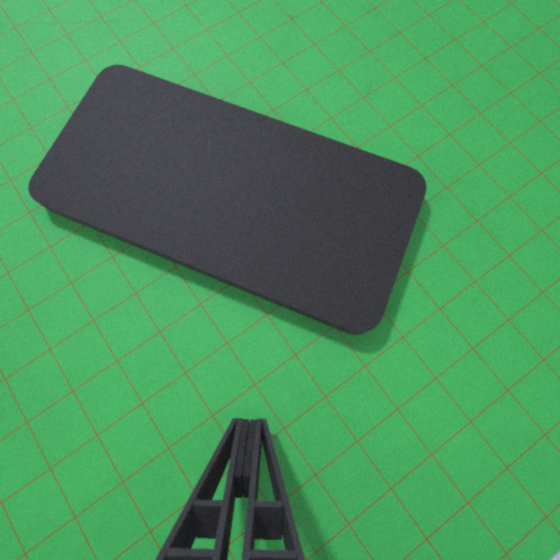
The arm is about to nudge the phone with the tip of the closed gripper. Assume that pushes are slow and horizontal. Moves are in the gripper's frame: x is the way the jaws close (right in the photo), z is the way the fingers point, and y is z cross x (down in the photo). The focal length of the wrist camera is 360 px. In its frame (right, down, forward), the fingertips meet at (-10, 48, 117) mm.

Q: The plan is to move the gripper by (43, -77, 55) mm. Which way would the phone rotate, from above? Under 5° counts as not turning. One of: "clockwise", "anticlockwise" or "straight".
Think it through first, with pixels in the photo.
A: The push goes from (249, 428) to (368, 171).
In the photo, it goes mostly up.
The center of mass is at (228, 190).
The push's line passes right of the center of mass.
Pushing up, right of the center of mass, turns it counterclockwise.
Answer: anticlockwise
